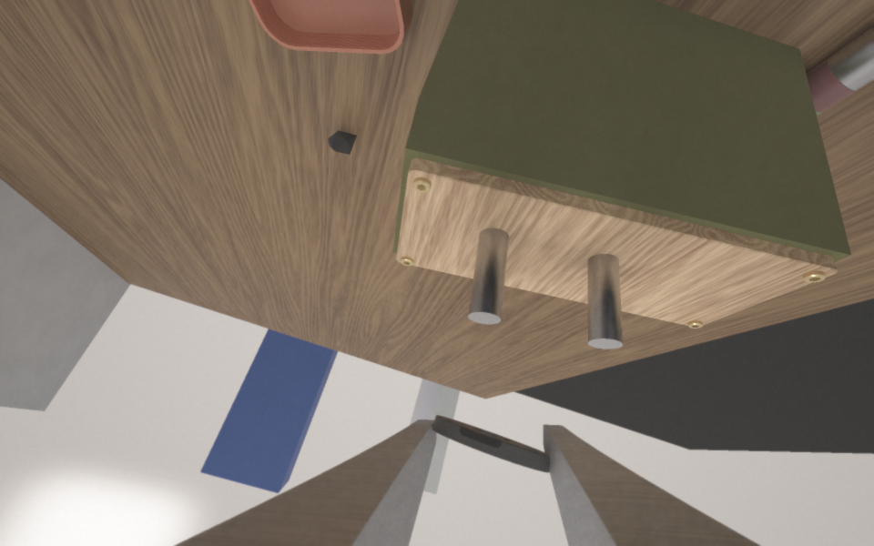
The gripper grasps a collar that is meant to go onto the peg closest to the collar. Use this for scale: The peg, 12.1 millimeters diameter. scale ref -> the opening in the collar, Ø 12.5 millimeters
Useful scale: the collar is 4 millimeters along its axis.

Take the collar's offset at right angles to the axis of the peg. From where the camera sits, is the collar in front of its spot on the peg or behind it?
in front
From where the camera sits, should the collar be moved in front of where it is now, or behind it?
behind
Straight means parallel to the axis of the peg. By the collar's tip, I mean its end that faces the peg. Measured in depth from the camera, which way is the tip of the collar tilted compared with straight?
Toward the camera
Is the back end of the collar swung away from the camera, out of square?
Yes
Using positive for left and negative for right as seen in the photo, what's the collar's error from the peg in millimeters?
-7 mm
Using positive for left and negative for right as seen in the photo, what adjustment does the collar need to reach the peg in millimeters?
+7 mm
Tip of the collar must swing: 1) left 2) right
1
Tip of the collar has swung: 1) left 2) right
2
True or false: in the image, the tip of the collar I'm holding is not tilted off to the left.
True
